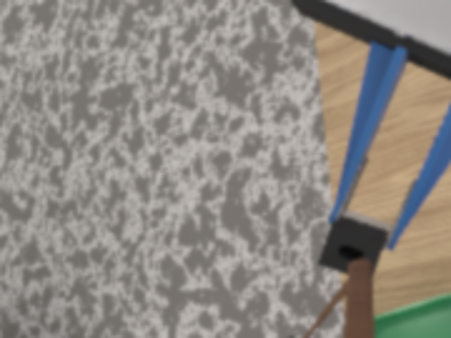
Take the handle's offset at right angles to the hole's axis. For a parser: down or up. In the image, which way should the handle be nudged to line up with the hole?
up

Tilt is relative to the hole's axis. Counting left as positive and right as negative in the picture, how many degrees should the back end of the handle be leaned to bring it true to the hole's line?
4°

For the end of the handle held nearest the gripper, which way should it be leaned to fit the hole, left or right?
left

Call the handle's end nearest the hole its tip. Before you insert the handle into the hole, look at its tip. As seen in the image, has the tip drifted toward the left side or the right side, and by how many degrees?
The left side, 4 degrees

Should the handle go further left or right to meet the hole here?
left

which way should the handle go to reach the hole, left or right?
left

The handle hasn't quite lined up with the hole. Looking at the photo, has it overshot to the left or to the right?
It has overshot to the right.

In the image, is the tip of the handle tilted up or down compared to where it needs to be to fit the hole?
up

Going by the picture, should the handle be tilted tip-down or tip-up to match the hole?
tip-down

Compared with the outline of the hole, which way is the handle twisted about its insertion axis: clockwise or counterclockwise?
It's twisted counterclockwise.

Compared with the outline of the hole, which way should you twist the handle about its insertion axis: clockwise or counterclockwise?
Twist it clockwise.
